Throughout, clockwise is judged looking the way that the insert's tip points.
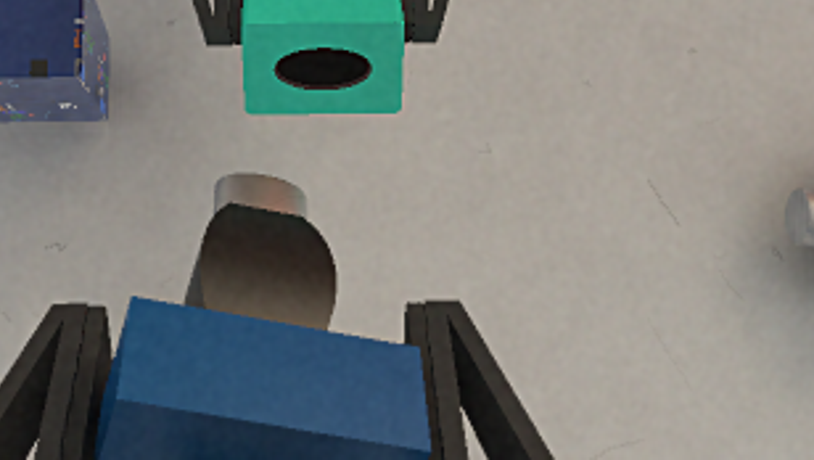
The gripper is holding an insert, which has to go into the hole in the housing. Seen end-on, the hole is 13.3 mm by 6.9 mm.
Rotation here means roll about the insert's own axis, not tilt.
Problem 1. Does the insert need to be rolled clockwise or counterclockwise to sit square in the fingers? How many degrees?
15.4° counterclockwise
